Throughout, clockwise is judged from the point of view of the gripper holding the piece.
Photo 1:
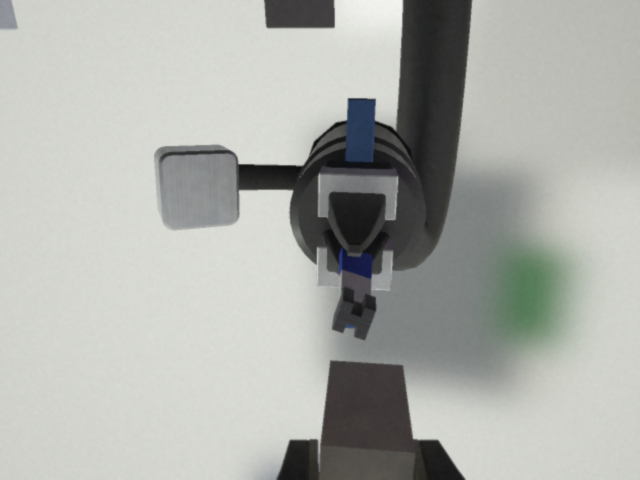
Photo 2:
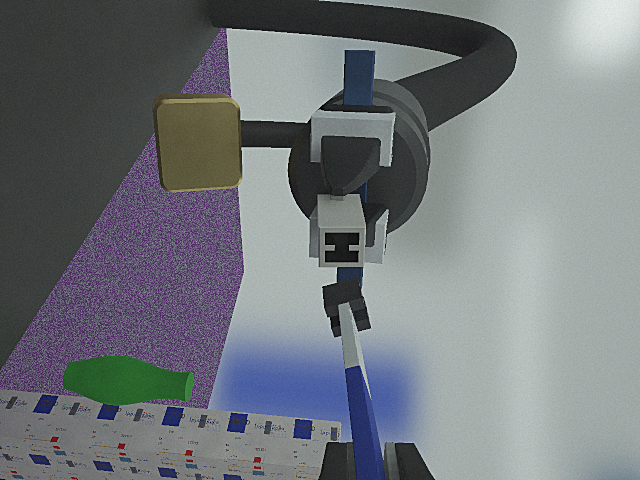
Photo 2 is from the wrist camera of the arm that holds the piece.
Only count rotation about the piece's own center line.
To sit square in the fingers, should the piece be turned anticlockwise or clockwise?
clockwise
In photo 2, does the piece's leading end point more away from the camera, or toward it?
away
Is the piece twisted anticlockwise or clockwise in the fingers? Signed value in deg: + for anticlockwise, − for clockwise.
16
